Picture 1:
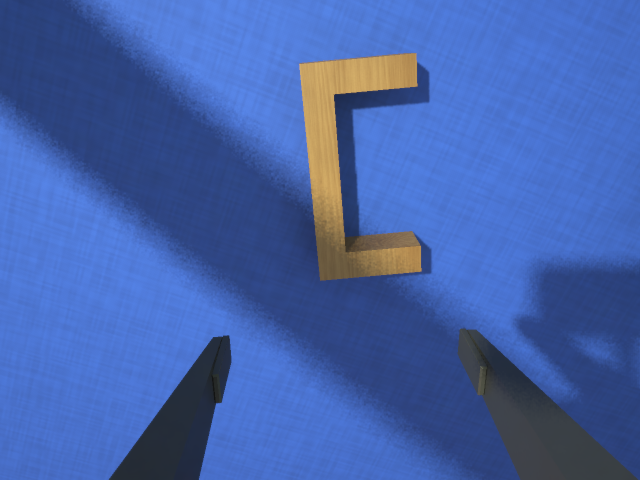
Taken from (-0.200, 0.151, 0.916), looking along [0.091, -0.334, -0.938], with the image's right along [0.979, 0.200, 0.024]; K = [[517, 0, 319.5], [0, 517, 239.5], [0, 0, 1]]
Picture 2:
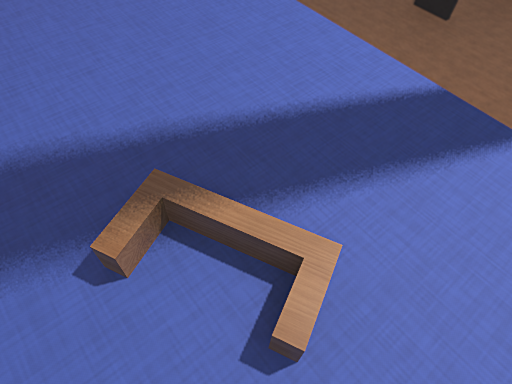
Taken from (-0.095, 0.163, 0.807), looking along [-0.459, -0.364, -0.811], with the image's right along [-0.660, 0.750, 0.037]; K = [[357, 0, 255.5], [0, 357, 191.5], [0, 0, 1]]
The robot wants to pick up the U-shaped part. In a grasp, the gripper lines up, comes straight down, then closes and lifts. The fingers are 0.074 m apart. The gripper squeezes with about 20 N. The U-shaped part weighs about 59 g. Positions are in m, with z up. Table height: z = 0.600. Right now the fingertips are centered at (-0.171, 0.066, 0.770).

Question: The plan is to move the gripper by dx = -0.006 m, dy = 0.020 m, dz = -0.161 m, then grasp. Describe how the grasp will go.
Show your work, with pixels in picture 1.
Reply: Open fingertips: (262, 173) and (384, 170)
Their height above the table: 0.009 m
Way in: clear.
The fingers overlap it by 0.018 m from their tips.
Width at the pads: 0.017 m
Once gripped, the pads press on it head-on.
Weight: about 59 g
Center of mass: (346, 171), 0.012 m horizontally from the middle of where it's gripped
The pads can hold that.
Answer: It's held firmly, and lifts cleanly.

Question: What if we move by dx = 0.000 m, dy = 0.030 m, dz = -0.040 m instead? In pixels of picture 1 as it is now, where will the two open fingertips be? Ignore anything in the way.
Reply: (256, 223) and (452, 218)

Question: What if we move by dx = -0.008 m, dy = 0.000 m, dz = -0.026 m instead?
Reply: (218, 305) and (417, 300)
